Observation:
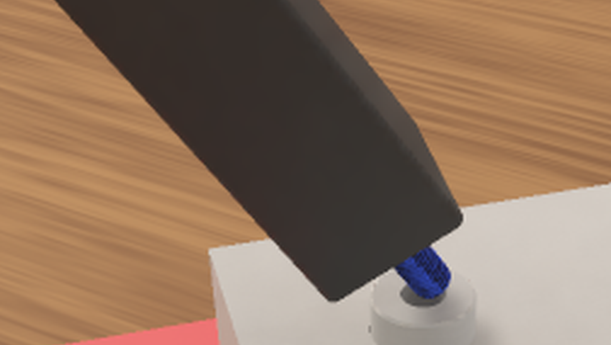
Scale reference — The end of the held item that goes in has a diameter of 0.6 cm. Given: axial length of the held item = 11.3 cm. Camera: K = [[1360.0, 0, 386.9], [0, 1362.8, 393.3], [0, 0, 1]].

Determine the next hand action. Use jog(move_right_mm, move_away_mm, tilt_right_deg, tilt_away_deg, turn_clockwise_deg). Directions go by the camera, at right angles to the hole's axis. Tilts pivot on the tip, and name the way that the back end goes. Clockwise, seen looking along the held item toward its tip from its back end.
jog(-1.3, -0.4, 24, 25, 0)
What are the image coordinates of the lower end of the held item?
[432, 281]
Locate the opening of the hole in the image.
[423, 293]
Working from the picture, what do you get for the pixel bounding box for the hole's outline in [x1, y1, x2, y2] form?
[400, 280, 445, 307]
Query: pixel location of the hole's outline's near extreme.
[422, 307]
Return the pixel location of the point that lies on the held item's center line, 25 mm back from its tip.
[354, 188]
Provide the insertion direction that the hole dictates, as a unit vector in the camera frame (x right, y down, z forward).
[0.01, 0.77, 0.64]
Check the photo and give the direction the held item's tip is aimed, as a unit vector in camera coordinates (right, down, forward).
[0.42, 0.40, 0.81]
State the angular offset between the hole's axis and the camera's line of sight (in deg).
54
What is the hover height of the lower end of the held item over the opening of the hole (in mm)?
1.9
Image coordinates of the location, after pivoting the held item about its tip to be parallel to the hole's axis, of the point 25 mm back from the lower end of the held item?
[434, 122]
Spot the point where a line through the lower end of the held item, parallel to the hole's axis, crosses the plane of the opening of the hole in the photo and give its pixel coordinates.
[432, 292]
